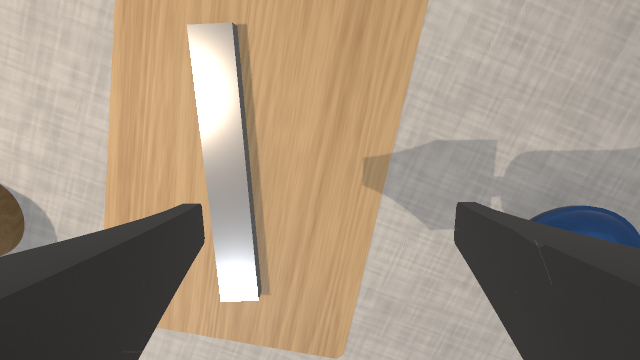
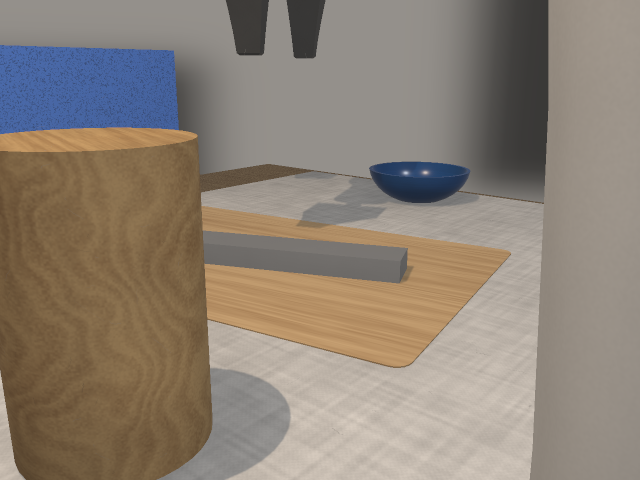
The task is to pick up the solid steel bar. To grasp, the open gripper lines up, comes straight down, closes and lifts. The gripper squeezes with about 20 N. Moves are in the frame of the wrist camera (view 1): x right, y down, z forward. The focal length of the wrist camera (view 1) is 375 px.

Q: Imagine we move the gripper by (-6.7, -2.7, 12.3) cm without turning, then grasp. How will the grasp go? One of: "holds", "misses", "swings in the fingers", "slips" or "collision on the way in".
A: holds

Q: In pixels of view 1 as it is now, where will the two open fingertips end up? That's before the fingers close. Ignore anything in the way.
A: (162, 164) and (297, 164)

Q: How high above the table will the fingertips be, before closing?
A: 1.0 cm
